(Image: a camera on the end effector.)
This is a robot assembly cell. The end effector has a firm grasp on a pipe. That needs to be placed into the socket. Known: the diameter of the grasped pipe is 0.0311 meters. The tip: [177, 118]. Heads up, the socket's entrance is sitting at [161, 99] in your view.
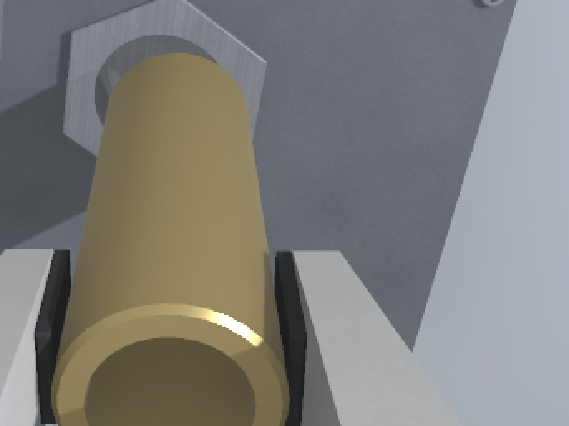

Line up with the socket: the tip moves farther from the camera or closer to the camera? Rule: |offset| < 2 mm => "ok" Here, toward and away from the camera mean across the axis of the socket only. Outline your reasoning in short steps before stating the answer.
Tip at [177, 118], socket at [161, 99]
Gap along the axis ≈ 10.5 mm
Pushed straight in, it lands at [181, 99]
Its miss has a component of 3.8 px closer to the camera
Scale that way ≈ 3.95 px/mm
Offset = 3.8 / 3.95 = 1.0 mm
Answer: ok
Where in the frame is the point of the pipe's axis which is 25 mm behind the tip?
[175, 174]
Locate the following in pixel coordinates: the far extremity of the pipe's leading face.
[163, 179]
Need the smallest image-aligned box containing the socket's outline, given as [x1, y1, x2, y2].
[94, 34, 230, 160]
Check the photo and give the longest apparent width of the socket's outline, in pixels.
137
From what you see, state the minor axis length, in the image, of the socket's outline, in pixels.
124
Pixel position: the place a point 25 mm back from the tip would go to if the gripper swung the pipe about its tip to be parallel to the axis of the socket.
[166, 173]
